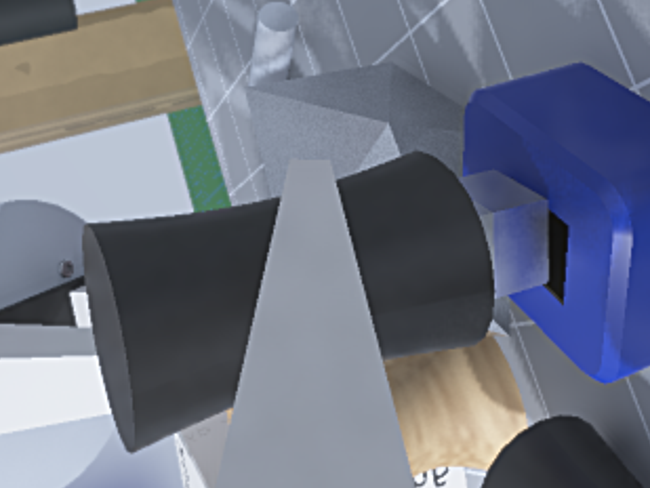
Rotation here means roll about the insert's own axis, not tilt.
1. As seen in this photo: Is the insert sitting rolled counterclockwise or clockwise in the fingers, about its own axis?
Counterclockwise
